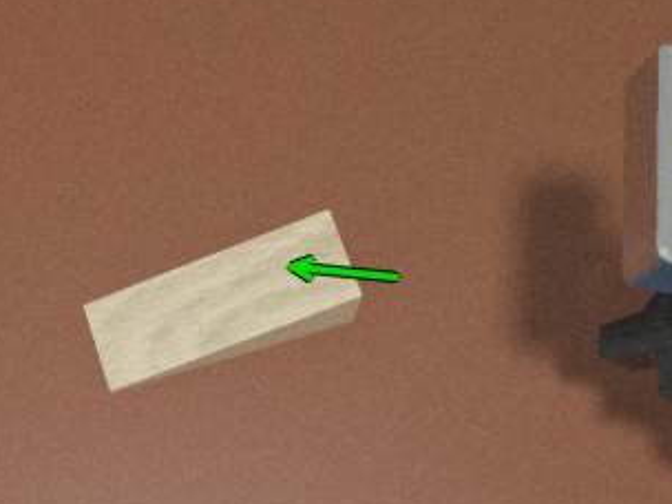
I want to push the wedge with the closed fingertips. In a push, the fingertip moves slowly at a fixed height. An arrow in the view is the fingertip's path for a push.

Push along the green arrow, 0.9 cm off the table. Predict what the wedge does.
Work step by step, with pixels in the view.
The push goes from (395, 277) to (292, 266).
In the view, it goes mostly left.
The center of mass is at (252, 296).
The push's line passes above the center of mass.
Pushing left, above the center of mass, turns it counterclockwise.
Answer: It slides, and turns counterclockwise by about 10° (seen from above).
